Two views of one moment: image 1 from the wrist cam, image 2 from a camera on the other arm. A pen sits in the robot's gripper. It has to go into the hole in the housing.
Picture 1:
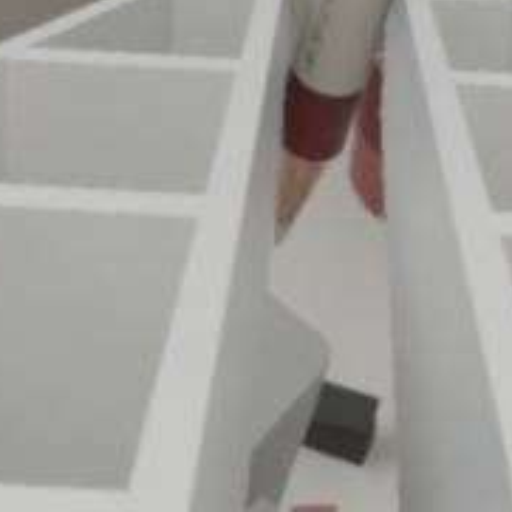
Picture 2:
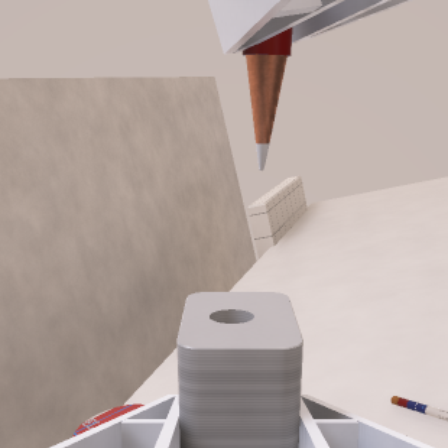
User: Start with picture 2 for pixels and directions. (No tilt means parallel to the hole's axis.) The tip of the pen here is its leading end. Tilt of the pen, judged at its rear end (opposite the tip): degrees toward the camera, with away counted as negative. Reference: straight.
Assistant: 2°

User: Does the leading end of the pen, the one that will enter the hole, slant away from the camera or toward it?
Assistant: away

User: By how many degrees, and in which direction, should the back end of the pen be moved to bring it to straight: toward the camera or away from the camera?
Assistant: 2°, away from the camera

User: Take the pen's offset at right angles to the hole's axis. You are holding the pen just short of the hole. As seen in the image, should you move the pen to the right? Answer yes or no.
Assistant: No

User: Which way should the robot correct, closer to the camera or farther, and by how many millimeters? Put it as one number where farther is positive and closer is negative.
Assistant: -2.3 mm

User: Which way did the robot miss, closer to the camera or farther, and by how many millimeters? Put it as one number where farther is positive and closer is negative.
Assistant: +2.3 mm

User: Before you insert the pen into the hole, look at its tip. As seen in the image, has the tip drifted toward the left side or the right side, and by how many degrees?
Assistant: The left side, 2 degrees

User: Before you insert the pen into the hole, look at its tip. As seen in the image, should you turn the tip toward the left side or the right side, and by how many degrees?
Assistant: The right side, 2 degrees

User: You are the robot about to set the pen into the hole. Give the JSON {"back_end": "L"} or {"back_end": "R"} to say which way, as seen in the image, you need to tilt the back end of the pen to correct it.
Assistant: {"back_end": "L"}
